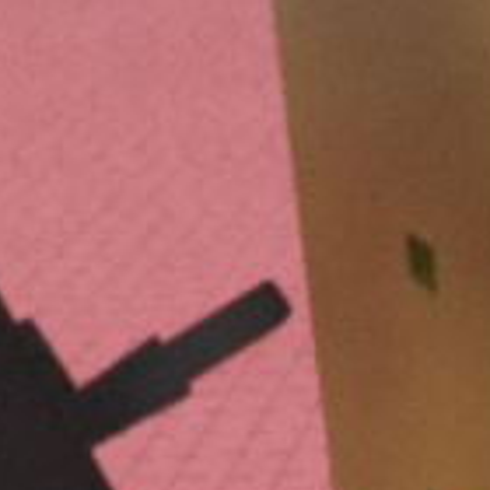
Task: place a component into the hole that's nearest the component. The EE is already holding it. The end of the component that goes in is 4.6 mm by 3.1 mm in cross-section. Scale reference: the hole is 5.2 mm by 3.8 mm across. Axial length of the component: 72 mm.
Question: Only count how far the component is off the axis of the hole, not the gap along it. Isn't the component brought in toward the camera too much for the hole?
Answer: No
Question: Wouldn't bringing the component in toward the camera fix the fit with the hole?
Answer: Yes
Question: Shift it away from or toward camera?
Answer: Toward
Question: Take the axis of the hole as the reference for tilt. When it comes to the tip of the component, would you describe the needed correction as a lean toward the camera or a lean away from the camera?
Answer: Away
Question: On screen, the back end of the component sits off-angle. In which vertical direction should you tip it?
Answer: Up
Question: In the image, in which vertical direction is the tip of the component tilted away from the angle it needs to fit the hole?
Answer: Up
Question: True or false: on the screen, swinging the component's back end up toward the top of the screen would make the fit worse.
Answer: False
